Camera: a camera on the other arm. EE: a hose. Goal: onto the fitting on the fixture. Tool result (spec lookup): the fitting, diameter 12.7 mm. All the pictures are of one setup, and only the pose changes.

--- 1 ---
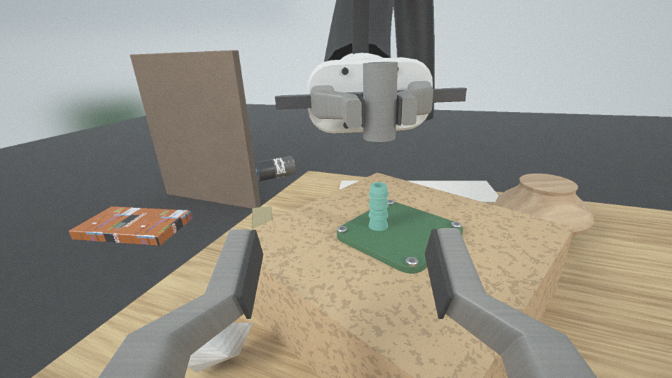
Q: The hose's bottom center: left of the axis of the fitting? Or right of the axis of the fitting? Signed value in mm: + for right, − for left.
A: 0
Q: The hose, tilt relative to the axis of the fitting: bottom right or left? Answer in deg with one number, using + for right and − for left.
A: 0
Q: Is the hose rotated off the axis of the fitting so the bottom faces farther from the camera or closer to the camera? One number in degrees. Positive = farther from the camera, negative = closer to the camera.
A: 0
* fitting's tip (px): [378, 185]
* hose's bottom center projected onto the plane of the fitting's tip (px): [378, 185]
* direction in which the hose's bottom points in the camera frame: [0.04, 0.92, 0.40]

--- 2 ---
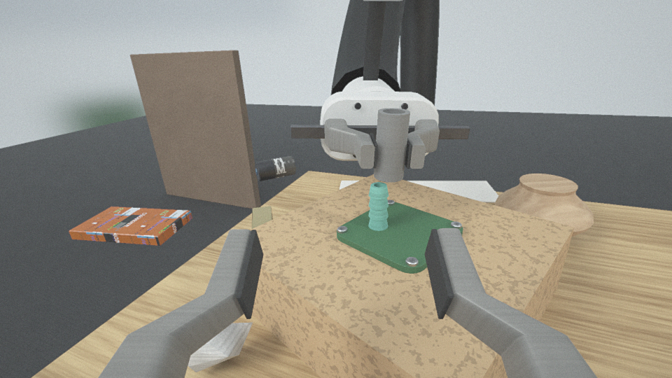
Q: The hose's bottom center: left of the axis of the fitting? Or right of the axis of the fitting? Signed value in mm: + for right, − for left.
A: 6
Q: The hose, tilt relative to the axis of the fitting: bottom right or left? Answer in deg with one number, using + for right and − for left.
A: -3
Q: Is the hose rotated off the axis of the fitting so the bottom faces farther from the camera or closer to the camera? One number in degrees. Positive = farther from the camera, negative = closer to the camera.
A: 2
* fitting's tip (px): [378, 185]
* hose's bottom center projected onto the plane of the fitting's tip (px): [388, 180]
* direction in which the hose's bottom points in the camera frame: [-0.01, 0.90, 0.43]

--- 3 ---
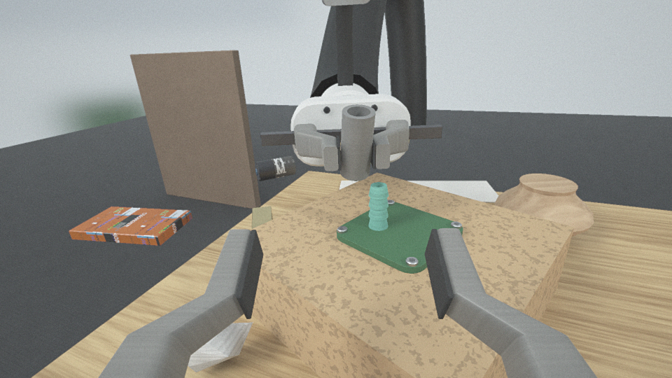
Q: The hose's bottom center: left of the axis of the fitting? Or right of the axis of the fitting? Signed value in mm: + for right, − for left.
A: -15
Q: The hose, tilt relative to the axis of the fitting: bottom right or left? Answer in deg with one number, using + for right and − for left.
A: -5
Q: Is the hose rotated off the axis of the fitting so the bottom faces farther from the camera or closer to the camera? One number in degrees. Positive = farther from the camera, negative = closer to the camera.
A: 14
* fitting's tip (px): [378, 185]
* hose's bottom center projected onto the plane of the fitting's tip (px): [354, 182]
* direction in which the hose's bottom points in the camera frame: [-0.02, 0.79, 0.62]

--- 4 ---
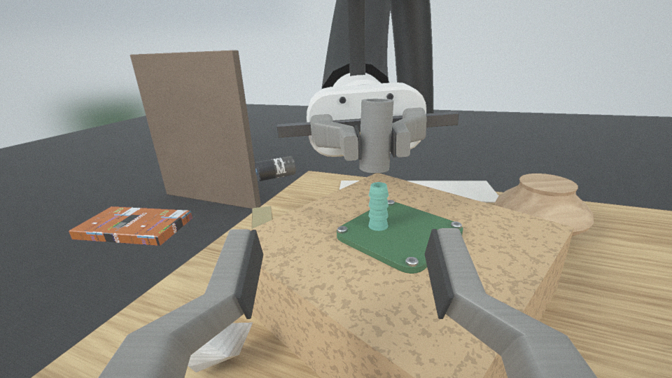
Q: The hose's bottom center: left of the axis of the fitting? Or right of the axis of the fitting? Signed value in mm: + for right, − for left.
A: -3
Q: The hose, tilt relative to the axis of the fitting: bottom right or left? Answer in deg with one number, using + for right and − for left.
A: -2
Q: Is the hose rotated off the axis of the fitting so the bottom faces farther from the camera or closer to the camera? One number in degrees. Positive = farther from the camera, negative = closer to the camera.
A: -2
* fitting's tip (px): [378, 185]
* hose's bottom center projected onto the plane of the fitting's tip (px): [374, 182]
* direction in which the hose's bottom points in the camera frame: [0.00, 0.93, 0.37]
